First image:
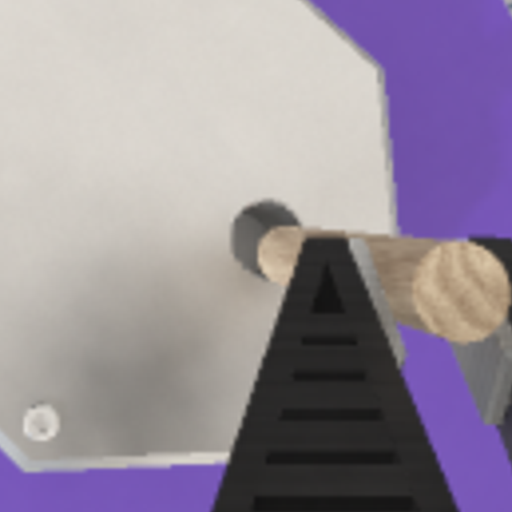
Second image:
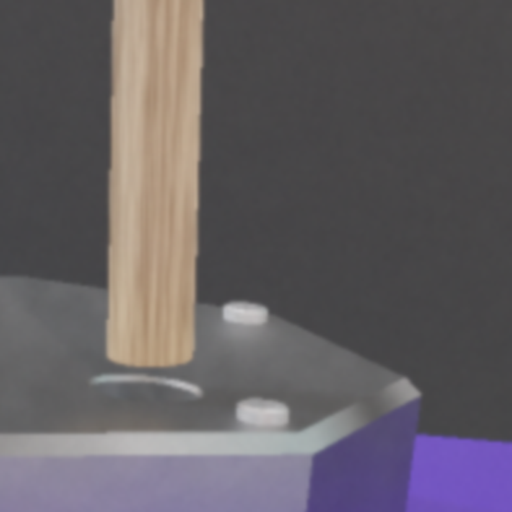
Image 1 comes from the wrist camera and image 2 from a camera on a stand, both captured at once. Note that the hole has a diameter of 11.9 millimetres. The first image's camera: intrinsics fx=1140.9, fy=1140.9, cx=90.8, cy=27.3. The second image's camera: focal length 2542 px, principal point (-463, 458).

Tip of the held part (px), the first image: (286, 255)
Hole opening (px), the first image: (269, 238)
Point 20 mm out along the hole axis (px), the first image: (302, 231)
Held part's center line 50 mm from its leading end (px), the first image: (378, 274)
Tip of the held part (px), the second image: (150, 355)
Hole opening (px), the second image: (144, 388)
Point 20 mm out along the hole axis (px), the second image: (162, 210)
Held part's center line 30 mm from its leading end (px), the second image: (156, 82)
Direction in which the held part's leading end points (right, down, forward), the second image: [0.05, 0.95, 0.29]
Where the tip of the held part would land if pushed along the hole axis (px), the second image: (146, 394)
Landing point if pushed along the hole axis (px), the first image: (279, 256)
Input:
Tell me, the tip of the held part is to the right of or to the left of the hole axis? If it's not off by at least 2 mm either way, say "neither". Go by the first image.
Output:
neither
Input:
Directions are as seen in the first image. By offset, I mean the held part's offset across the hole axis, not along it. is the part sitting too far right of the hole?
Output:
yes
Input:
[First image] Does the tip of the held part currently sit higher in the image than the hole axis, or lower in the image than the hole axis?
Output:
Lower
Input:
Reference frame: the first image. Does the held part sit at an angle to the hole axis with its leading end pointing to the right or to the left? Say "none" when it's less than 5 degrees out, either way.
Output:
none
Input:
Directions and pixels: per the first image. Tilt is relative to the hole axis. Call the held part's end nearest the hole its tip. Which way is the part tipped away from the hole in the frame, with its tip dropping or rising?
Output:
rising
